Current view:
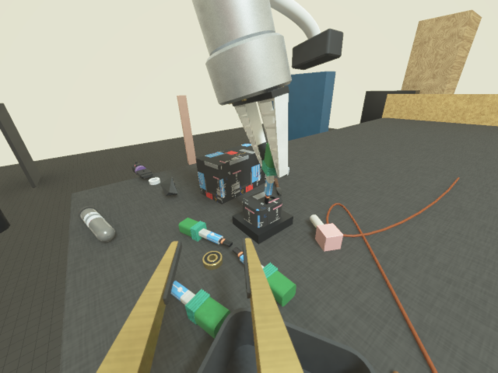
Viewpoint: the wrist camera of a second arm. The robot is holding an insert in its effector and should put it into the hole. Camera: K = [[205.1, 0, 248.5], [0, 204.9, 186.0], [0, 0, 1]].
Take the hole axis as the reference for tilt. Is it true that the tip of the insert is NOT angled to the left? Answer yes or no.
no
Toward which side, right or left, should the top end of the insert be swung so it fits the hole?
left
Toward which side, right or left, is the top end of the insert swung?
right
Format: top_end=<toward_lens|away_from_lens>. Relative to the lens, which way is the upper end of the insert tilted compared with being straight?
top_end=toward_lens
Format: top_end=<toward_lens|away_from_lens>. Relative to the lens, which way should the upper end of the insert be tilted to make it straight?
top_end=away_from_lens
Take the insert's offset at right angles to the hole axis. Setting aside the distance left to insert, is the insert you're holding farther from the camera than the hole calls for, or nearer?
Nearer
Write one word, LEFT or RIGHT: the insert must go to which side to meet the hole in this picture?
RIGHT
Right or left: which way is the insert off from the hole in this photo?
It's off to the left.
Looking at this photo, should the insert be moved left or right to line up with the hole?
It should be moved right.
